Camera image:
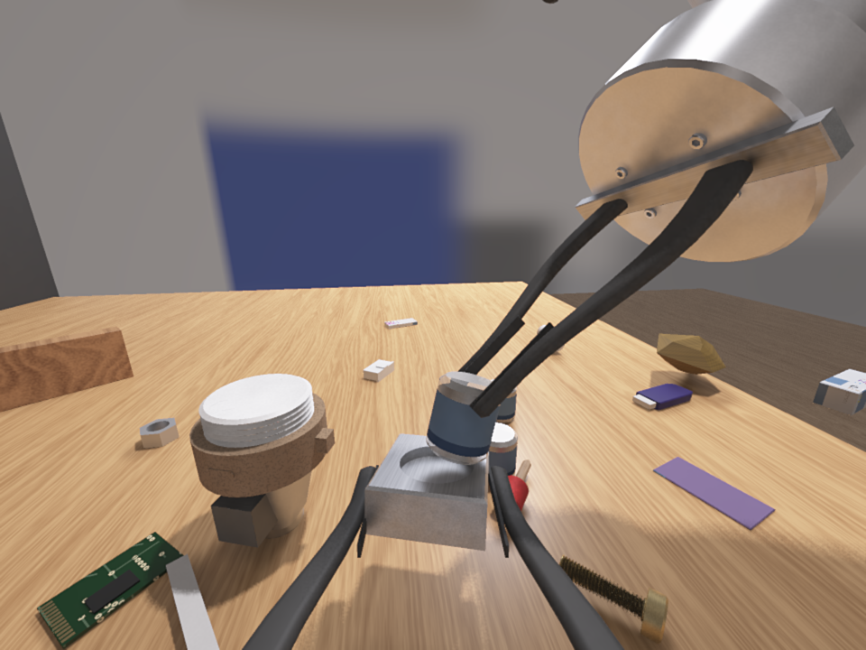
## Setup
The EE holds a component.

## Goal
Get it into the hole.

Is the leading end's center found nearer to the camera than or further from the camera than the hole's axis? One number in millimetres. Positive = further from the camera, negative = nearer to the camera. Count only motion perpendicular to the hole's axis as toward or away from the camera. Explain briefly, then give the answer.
Leading end at [455, 450], hole at [436, 462]
Gap along the axis ≈ 4.1 mm
Pushed straight in, it lands at [455, 461]
Its miss has a component of 2.0 px further from the camera
Scale that way ≈ 1.39 px/mm
Offset = 2.0 / 1.39 = 1.4 mm
So: 1.4

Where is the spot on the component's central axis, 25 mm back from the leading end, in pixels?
[471, 384]

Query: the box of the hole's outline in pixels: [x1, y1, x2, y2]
[399, 445, 474, 483]

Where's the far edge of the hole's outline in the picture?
[438, 445]

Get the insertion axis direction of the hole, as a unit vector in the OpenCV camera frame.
[-0.02, 0.99, 0.12]

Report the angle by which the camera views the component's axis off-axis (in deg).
65°

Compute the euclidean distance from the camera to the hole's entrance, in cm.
13.7 cm

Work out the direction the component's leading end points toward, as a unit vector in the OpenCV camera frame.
[-0.21, 0.97, 0.12]
